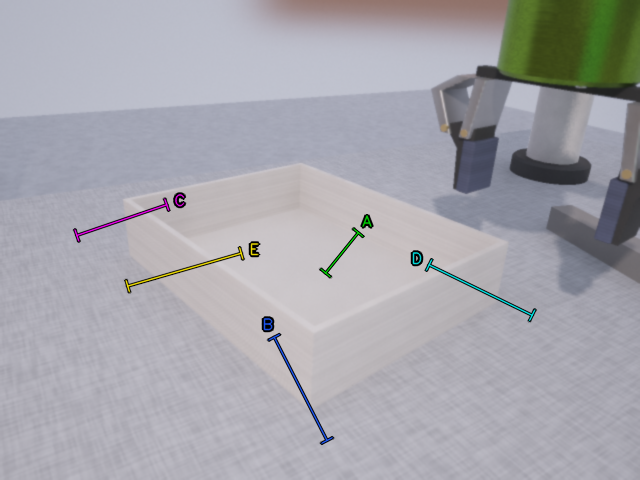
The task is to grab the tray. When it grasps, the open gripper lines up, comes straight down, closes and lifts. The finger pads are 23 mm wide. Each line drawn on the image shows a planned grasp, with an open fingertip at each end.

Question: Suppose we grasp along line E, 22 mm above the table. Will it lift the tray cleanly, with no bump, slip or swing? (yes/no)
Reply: yes
